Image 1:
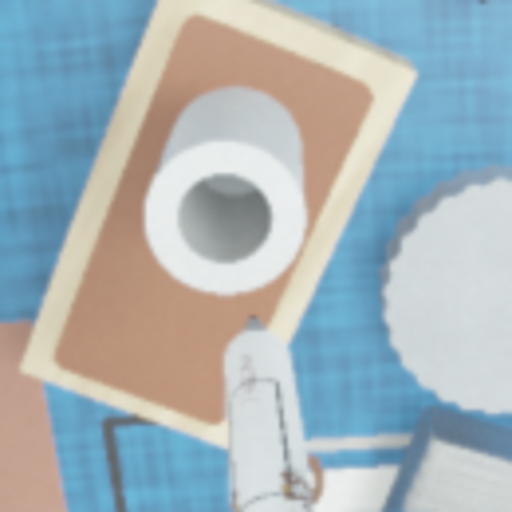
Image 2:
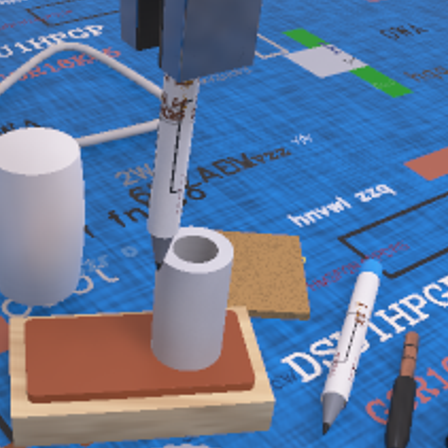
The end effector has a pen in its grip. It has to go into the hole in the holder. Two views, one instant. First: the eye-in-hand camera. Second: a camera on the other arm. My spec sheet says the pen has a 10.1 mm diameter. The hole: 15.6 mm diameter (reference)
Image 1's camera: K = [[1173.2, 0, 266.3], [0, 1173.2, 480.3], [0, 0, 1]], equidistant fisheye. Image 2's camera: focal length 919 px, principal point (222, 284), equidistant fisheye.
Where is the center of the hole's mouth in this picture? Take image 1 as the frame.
(224, 219)

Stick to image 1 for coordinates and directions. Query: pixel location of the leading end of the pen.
(252, 317)

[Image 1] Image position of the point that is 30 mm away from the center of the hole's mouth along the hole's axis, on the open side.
(214, 284)

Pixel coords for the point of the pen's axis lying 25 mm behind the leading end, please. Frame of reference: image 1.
(259, 380)

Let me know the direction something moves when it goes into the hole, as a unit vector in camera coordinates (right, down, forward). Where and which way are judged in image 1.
[0.01, -0.51, 0.86]

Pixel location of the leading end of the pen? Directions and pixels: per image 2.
(158, 270)

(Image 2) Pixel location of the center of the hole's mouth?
(195, 249)

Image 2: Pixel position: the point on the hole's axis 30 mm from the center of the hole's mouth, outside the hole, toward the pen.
(202, 173)

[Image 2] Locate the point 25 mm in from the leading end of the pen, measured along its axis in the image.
(165, 209)

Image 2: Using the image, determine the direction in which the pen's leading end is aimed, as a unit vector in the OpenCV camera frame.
[-0.14, 0.74, 0.66]

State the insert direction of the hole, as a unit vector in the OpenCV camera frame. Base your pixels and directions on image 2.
[-0.09, 0.77, 0.63]

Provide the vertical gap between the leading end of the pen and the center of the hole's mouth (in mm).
0

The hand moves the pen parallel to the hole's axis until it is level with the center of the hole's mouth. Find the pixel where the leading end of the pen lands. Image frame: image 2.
(158, 270)

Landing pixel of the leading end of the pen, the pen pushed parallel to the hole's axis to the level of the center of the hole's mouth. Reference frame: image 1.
(252, 316)

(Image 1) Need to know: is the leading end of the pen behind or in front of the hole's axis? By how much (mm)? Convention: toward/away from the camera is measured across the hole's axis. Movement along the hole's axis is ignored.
17 mm behind

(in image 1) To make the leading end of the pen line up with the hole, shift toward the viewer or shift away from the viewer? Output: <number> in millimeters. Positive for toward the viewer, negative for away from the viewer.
17

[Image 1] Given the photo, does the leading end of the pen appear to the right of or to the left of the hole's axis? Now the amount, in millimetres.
6 mm right

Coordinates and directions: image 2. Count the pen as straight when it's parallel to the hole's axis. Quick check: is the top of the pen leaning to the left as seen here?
No.

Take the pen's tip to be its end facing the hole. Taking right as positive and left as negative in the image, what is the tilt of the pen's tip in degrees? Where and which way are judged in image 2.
-2.4°
